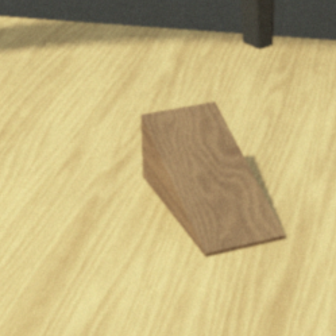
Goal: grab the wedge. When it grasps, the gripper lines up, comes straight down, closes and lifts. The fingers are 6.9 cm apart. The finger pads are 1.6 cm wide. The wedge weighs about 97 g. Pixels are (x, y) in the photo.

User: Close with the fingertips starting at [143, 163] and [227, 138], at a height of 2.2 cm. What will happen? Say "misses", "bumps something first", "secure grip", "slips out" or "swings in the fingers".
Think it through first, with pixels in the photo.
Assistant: Way in: clear.
The fingers overlap it by 2.7 cm from their tips.
Width at the pads: 5.8 cm
Once gripped, the pads press on it about 10° from head-on.
Weight: about 97 g
Center of mass: [200, 173], 2.7 cm horizontally from the middle of where it's gripped
The pads can hold that.
Answer: secure grip
